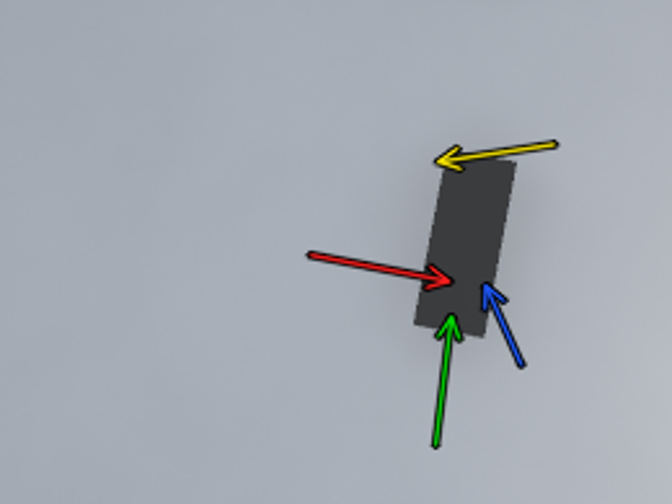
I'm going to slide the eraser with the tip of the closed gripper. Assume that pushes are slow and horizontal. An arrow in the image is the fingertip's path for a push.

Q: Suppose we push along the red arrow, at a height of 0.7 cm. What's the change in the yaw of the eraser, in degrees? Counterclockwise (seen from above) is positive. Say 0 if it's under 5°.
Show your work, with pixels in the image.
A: The push goes from (310, 255) to (448, 281).
In the image, it goes mostly right.
The center of mass is at (465, 244).
The push's line passes below the center of mass.
Pushing right, below the center of mass, turns it counterclockwise.
Answer: 27
